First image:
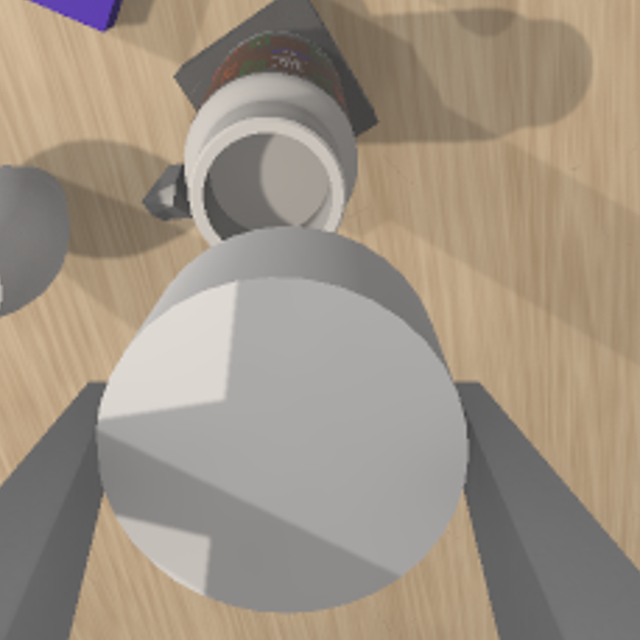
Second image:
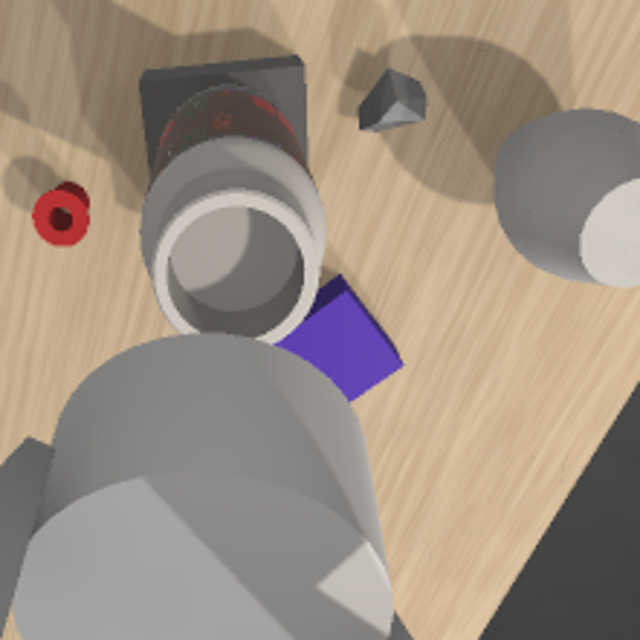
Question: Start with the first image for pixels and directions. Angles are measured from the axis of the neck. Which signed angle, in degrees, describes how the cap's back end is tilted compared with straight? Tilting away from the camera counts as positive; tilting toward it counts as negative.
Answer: -7°
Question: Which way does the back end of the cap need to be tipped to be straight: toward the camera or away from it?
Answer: The back end needs to be tipped away from the camera.
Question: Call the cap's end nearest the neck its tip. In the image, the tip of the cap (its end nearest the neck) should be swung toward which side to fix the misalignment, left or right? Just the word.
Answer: left
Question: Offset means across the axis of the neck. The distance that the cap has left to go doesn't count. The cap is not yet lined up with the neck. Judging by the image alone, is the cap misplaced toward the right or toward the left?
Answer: Toward the right
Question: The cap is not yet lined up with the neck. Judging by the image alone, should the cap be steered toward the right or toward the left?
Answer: Toward the left
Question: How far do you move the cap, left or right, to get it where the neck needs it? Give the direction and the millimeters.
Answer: 5.3 mm left
